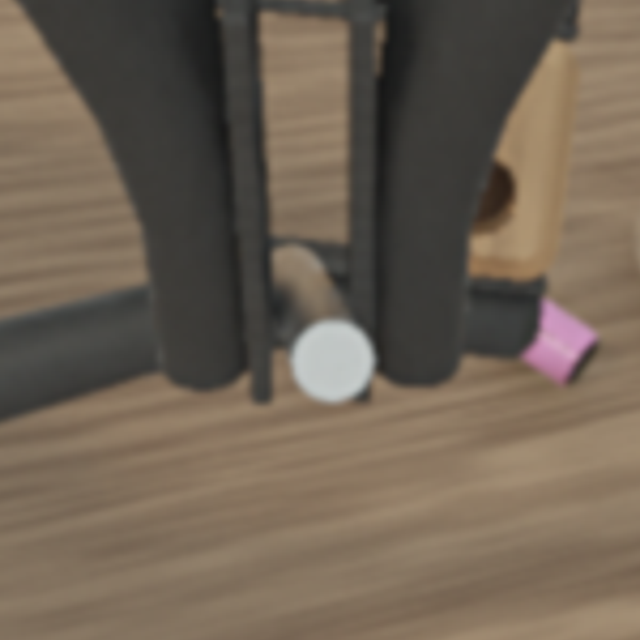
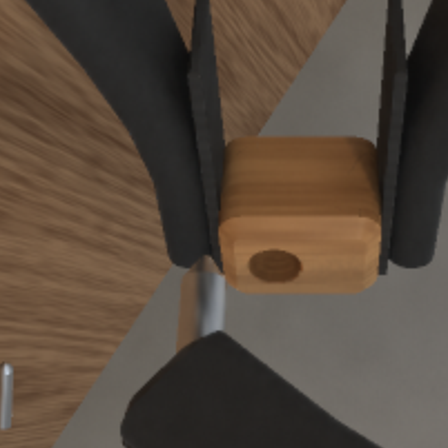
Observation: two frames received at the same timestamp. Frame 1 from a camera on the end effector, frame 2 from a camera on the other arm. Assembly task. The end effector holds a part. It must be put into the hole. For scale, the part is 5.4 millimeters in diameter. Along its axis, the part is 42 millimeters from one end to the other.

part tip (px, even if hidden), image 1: [289, 271]
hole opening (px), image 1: [477, 196]
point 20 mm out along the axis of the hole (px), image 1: [477, 213]
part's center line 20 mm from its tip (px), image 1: [307, 308]
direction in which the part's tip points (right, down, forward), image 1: [-0.11, -0.30, 0.95]
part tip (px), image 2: [205, 258]
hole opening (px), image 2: [274, 267]
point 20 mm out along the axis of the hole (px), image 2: [271, 391]
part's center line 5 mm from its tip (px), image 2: [203, 295]
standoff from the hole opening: 10.9 mm
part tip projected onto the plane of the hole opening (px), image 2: [211, 189]
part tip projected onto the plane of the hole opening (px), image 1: [300, 258]
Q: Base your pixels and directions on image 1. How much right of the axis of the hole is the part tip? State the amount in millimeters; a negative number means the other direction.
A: -16.5
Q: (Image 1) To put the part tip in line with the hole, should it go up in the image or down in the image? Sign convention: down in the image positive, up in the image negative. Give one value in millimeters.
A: -5.9
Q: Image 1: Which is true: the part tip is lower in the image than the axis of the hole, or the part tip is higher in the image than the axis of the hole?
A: lower
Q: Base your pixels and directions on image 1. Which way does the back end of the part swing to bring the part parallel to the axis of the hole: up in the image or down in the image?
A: up
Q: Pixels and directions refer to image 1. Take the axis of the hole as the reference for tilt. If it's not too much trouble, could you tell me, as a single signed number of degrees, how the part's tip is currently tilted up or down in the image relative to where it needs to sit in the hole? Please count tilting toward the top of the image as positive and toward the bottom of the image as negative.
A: +2°
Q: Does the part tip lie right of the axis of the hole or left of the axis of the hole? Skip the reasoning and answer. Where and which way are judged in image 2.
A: left
